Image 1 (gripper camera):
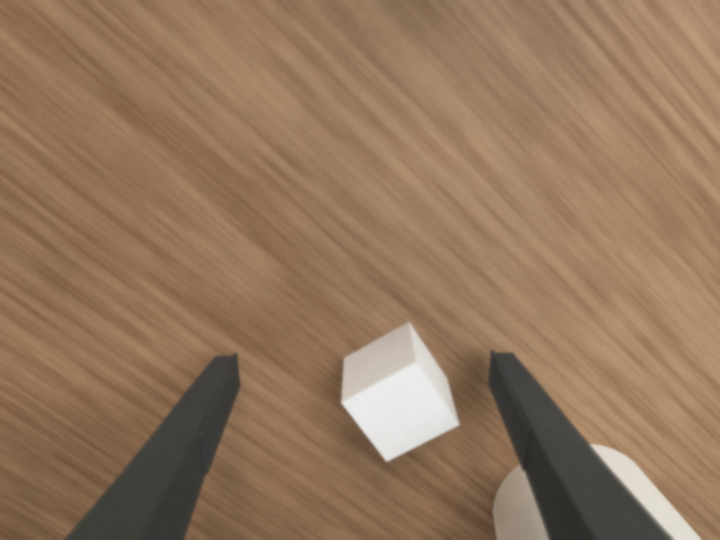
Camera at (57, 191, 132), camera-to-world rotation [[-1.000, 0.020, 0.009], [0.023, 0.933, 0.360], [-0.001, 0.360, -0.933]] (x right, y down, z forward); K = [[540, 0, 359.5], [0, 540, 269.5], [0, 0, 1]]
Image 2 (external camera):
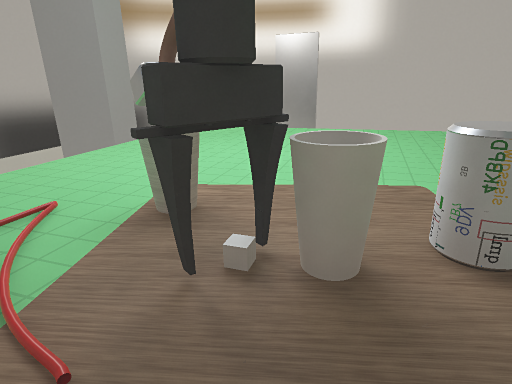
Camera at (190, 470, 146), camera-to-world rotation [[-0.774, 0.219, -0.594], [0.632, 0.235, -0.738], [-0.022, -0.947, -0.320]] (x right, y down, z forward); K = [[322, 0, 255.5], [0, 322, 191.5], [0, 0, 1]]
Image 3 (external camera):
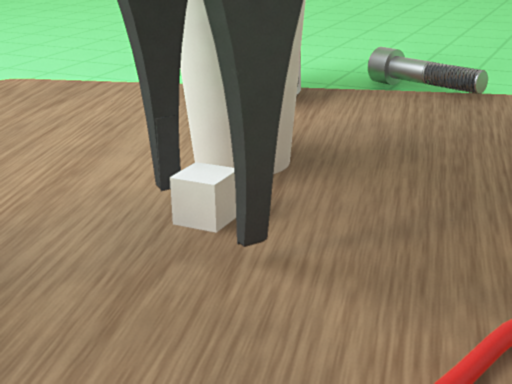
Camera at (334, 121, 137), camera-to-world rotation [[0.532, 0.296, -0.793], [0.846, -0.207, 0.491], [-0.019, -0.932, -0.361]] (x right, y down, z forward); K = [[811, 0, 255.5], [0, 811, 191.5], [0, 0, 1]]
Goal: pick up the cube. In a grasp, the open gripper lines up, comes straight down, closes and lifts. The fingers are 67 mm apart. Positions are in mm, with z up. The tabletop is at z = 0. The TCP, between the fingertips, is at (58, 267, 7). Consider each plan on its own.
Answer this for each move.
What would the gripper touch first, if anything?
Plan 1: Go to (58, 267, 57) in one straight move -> Nothing
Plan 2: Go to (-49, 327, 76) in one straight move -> The cup
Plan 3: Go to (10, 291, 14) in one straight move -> The cup
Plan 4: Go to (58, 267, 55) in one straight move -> Nothing
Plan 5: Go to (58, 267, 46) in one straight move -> Nothing
